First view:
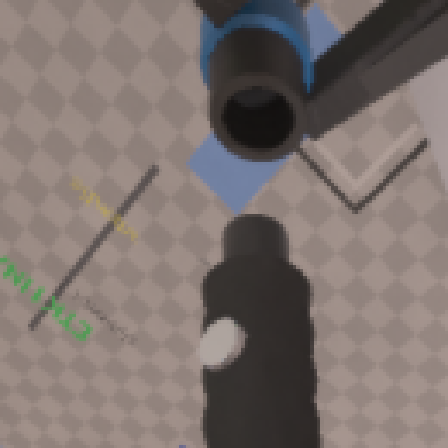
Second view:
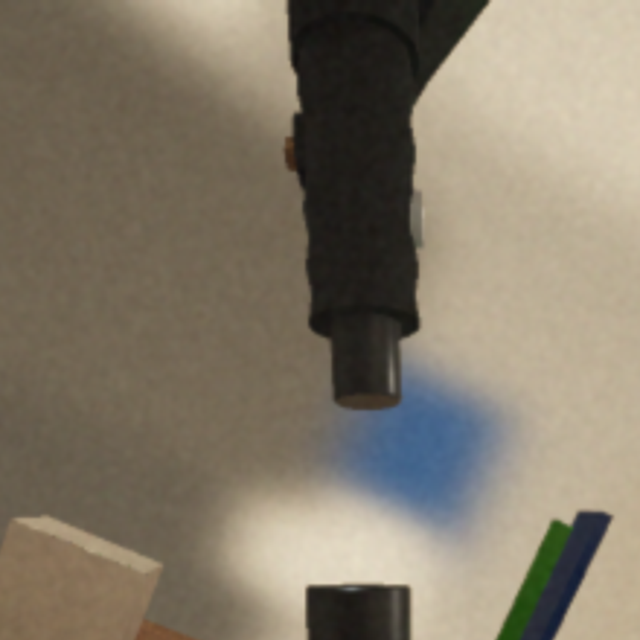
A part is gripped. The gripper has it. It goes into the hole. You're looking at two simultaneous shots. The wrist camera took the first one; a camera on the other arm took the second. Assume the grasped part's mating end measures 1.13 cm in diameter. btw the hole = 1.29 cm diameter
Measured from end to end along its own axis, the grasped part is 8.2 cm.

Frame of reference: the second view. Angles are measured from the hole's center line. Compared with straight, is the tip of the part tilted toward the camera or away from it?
The tip is tilted 2° toward the camera.
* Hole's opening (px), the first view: (259, 121)
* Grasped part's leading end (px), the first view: (255, 237)
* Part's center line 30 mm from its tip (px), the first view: (260, 389)
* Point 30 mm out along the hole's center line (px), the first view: (265, 246)
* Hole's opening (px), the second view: (358, 585)
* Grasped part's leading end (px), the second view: (367, 402)
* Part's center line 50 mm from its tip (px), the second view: (354, 54)
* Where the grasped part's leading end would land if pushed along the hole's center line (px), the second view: (371, 585)
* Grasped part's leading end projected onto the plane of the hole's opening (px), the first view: (250, 114)
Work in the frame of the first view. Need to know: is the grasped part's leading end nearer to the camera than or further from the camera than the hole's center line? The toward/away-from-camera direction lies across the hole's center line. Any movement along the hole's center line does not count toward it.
Nearer
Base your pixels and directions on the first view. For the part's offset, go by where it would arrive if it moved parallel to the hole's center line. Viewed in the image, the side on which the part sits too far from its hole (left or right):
Left
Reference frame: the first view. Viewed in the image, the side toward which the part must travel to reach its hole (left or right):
Right
